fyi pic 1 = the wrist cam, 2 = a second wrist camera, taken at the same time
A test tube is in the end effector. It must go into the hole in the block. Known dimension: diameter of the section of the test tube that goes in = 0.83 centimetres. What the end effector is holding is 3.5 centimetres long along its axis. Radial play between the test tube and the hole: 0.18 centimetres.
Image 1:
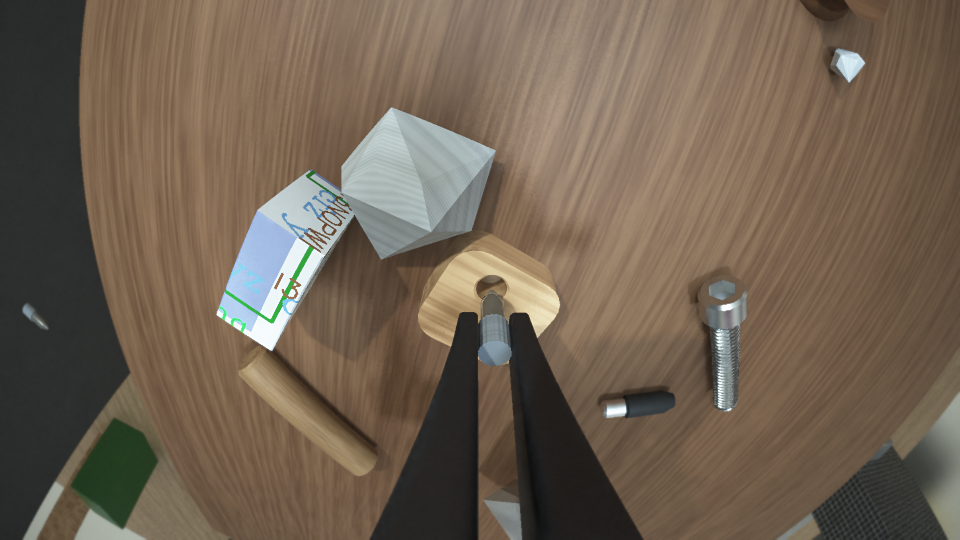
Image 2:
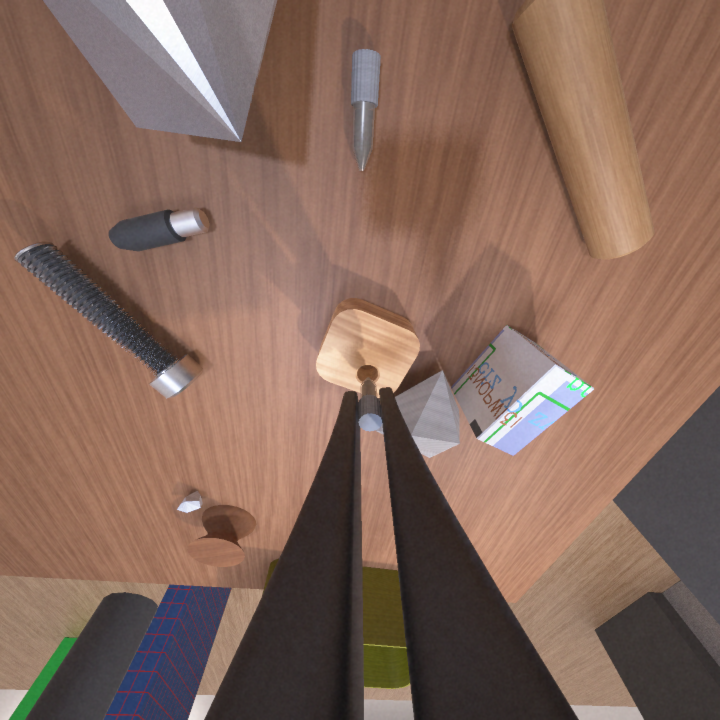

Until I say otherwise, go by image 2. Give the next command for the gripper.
It's lined up and straight, so push it straight in.
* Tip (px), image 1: (491,292)
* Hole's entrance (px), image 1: (491,290)
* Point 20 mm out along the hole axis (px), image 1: (493,321)
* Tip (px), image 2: (368,378)
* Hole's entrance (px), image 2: (367,374)
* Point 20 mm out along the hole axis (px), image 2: (368,396)
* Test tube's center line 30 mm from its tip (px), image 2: (370,415)
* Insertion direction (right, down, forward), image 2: [0.00, -0.49, 0.87]
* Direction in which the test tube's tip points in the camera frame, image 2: [0.00, -0.49, 0.87]
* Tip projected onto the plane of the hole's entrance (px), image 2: (367,376)
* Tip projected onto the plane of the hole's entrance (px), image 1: (491,288)
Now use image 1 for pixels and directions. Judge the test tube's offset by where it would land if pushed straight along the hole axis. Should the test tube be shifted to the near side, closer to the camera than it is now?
No
